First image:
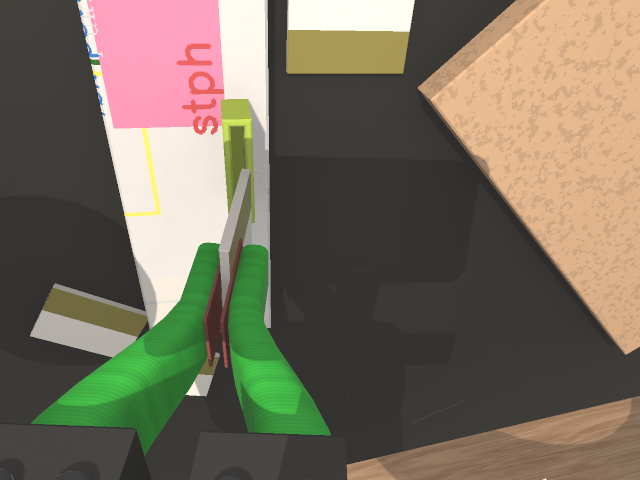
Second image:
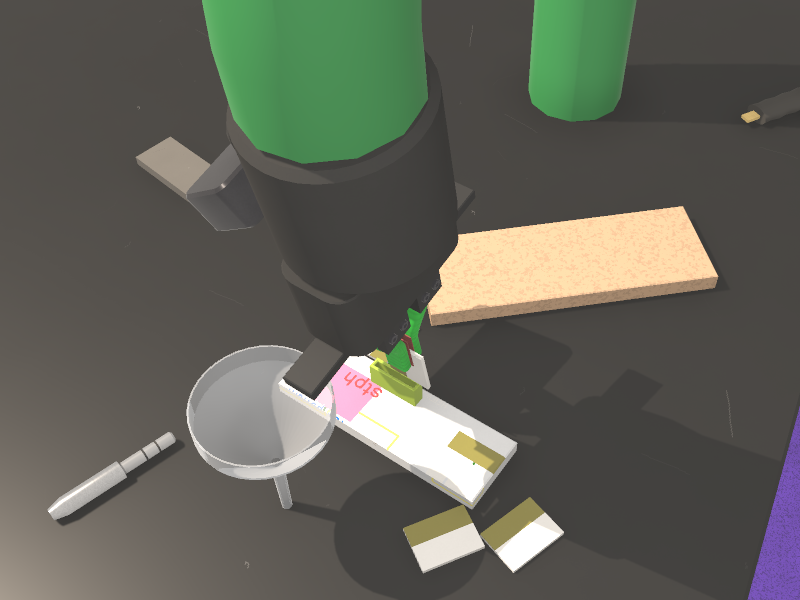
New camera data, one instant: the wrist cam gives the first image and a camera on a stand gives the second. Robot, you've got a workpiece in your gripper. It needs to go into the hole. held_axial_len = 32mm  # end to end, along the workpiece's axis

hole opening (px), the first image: [239, 176]
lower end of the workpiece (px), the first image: [247, 210]
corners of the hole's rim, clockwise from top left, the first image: [230, 127], [244, 127], [248, 218], [235, 219]
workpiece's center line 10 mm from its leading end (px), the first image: [241, 234]
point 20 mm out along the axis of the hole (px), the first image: [244, 221]
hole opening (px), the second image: [395, 373]
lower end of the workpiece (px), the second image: [410, 377]
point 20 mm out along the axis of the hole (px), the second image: [393, 349]
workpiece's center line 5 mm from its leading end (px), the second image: [409, 372]
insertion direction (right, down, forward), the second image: [0.03, 0.66, 0.75]
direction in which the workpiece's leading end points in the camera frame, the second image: [0.13, 0.53, 0.84]
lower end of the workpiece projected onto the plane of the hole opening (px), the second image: [410, 379]
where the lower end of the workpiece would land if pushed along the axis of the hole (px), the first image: [246, 205]

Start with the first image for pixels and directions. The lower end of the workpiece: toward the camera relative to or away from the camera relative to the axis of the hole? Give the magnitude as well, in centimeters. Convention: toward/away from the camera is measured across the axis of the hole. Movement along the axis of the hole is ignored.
0.87 cm away

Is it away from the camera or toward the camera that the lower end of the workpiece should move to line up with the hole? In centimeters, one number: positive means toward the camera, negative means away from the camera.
0.87

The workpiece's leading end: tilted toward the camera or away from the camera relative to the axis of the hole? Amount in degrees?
0.0 deg

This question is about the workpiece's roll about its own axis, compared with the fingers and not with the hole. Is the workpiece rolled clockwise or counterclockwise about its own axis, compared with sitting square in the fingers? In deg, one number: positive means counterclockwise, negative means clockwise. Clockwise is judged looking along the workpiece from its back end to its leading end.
-1.0
